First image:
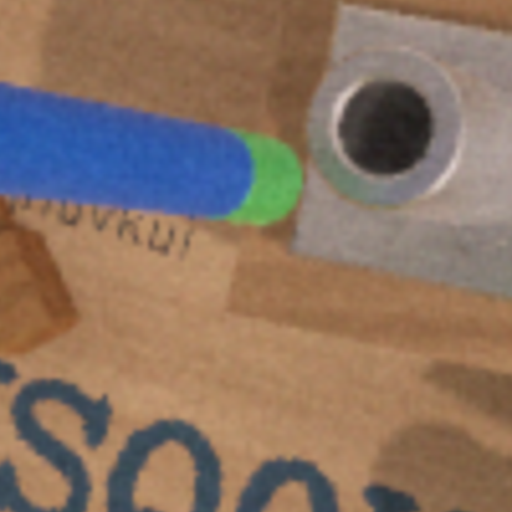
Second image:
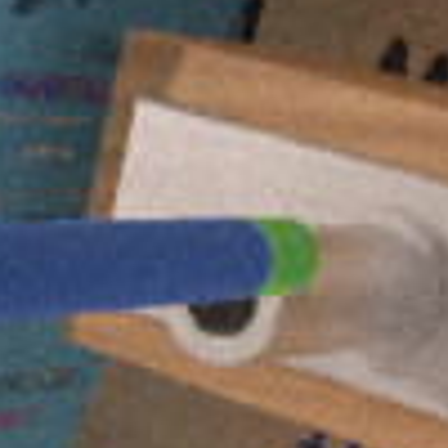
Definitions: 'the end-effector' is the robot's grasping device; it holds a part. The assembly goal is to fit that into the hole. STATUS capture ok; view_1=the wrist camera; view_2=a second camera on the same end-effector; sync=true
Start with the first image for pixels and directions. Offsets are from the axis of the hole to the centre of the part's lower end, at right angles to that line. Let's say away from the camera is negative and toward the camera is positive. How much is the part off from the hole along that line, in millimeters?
-8.0 mm
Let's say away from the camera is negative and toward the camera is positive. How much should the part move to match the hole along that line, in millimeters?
+8.0 mm
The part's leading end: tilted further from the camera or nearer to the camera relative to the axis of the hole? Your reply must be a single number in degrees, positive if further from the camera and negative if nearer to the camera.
-4
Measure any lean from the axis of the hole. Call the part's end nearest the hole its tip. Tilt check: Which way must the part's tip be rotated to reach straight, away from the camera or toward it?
The tip must be rotated 4° away from the camera.
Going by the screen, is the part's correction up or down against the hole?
The correction is up on the screen.
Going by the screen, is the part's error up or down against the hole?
The error is down on the screen.
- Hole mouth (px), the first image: (383, 127)
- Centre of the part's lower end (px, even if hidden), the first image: (265, 181)
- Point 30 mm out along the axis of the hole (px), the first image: (267, 92)
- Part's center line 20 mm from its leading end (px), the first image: (162, 164)
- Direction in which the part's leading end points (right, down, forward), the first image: [0.31, 0.07, 0.95]
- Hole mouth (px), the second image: (218, 295)
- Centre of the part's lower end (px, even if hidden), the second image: (287, 255)
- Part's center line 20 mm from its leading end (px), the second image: (187, 261)
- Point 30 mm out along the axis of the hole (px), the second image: (36, 308)
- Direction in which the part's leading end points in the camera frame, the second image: [0.38, -0.07, 0.92]
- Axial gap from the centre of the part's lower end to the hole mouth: 3.1 mm
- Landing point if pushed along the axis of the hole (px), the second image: (303, 254)
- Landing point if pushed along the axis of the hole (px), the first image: (277, 183)
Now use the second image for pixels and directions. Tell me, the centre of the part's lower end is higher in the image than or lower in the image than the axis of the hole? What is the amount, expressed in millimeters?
3.5 mm higher
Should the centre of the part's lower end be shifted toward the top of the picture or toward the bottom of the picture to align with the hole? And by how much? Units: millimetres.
3.5 mm down
